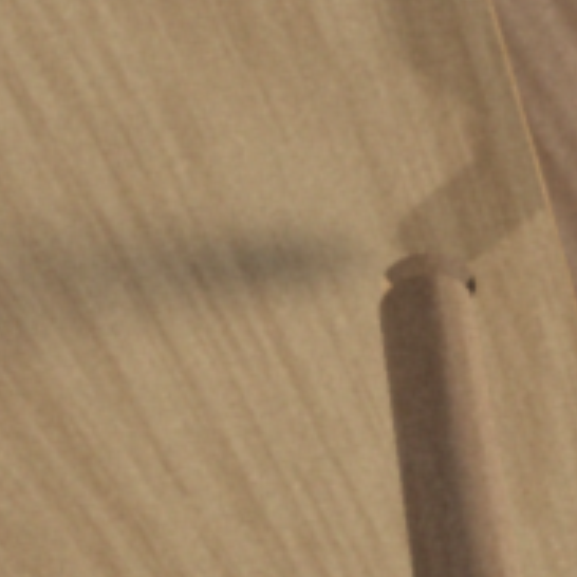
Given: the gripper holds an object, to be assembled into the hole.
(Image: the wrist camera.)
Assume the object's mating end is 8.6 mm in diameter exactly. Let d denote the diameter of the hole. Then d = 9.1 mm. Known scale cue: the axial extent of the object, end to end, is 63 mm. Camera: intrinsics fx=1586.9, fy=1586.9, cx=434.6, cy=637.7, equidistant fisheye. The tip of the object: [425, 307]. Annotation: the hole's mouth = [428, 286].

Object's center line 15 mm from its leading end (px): [444, 434]
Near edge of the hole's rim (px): [428, 252]
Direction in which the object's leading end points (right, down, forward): [-0.11, -0.85, 0.52]
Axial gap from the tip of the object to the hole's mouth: 6.8 mm
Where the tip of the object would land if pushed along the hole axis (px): [425, 255]
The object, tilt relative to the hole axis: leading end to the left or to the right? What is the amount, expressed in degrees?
6° left
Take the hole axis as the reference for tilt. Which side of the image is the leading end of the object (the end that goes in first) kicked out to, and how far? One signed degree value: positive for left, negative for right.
6°
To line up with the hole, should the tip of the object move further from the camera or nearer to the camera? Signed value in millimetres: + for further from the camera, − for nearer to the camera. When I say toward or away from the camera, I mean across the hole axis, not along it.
4.2
